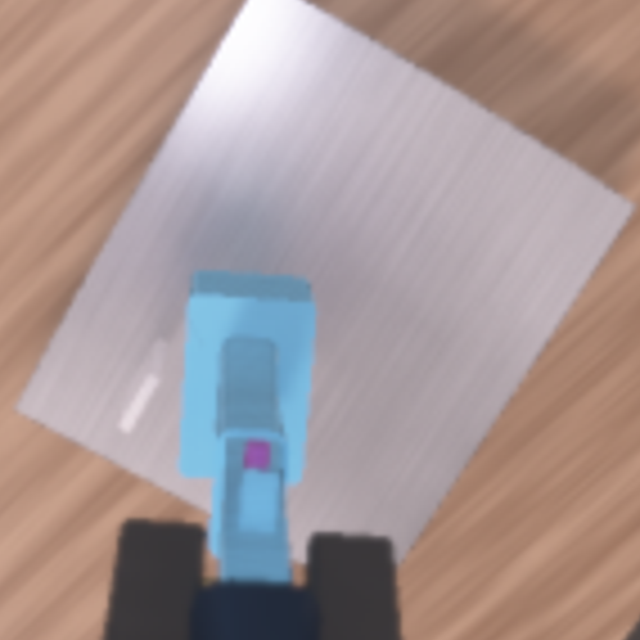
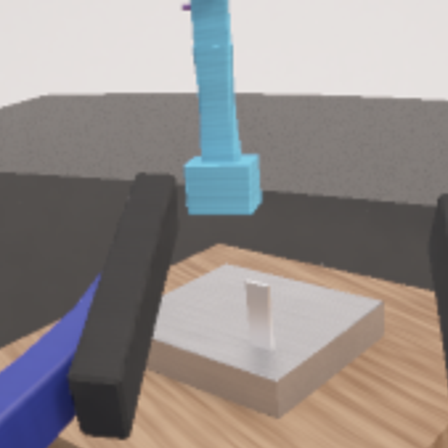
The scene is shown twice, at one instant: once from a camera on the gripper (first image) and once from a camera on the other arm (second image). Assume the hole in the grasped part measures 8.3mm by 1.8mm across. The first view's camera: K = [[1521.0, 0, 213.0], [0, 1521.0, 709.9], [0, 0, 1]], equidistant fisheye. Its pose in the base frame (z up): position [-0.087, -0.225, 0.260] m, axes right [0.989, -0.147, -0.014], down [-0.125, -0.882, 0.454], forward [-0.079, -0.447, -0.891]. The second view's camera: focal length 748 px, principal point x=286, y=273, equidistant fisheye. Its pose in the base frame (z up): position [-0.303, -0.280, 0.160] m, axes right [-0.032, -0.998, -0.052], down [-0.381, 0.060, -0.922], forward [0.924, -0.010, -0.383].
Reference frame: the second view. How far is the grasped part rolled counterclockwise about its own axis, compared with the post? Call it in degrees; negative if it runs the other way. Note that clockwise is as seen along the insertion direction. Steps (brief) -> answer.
Across its leading end, its midline runs from x=193, y=207 to x=257, y=207
Matched to the post, that would run from x=201, y=203 to x=250, y=212
So it's rolled about 26° counterclockwise
So: 26
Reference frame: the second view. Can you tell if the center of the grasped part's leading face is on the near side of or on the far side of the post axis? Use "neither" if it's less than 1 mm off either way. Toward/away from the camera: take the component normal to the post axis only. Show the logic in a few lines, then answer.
The second view: leading end at x=225, y=207, post at x=257, y=283
The first view: leading end at x=245, y=357, post at x=138, y=403
Let g be the gap along the axis, d the offset away from the second view's camera, and s the offset to the right in the second view
s ≈ -7.7 mm
In the second view it looks 22.9 mm out along the axis: 0.92 g + 0.39 d + 0.01 s = 22.9
In the first view it looks 10.4 mm across the axis (right is positive): 0.91 d + 0.42 s = 10.4
Solving: g = 18.6 mm, d = 15.0 mm
So: Far side
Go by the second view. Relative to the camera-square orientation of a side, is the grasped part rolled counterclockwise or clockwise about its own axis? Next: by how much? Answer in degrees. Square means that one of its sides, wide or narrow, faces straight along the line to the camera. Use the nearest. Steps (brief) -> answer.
Across its leading end, its midline runs from x=193, y=207 to x=257, y=207
Square to the camera, that would run from x=192, y=210 to x=257, y=204
So it's rolled about 16° clockwise
So: Clockwise, 16°
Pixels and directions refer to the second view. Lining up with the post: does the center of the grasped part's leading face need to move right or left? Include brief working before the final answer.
Leading end at x=225, y=207, post at x=257, y=283
Gap along the axis ≈ 18.6 mm
Pushed straight on, it lands at x=230, y=266
Its miss has a component of 26.0 px left
Scale that way ≈ 3.39 px/mm
Offset = 26.0 / 3.39 = 7.7 mm
So: Right
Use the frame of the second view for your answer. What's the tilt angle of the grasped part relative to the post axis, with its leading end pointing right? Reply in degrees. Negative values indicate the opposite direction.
0
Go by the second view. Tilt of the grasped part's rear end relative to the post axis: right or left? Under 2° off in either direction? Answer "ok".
ok
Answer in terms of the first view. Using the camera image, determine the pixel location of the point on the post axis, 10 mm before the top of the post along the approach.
x=133, y=425
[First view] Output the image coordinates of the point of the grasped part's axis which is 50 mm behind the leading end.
x=249, y=505
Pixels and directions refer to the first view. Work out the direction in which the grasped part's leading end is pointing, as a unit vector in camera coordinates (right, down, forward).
[0.01, -0.45, 0.89]
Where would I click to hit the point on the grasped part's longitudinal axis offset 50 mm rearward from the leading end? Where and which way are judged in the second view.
x=212, y=38
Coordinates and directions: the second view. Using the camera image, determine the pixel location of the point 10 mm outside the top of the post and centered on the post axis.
x=255, y=250
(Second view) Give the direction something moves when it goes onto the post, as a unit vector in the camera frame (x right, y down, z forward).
[0.05, 0.92, 0.38]
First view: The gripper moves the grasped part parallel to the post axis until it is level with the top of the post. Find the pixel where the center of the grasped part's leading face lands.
x=244, y=322
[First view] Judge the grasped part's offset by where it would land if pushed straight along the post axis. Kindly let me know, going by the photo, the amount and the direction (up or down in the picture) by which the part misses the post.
Up, 10.5 mm
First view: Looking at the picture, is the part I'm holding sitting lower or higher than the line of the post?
higher
